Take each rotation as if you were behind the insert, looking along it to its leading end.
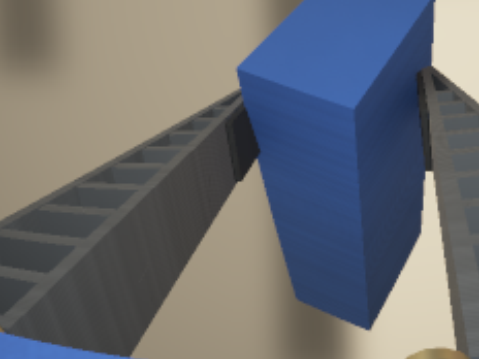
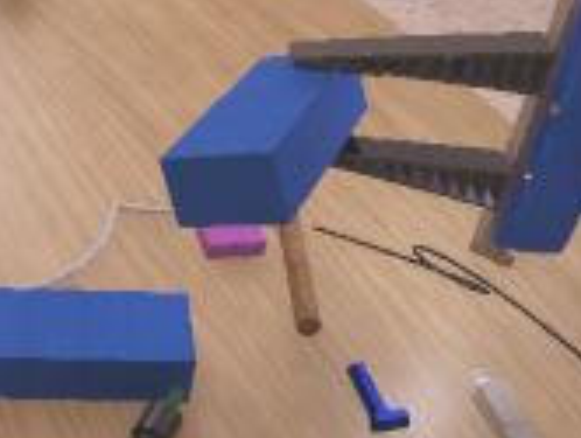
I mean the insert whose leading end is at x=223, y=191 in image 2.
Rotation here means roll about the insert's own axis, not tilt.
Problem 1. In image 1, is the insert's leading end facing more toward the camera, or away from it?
Away

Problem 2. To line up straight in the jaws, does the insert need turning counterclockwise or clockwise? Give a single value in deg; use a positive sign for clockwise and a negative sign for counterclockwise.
-25.8

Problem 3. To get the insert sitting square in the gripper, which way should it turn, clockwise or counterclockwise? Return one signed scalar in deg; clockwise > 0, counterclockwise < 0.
-25.8

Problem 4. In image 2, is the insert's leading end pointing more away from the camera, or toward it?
Toward
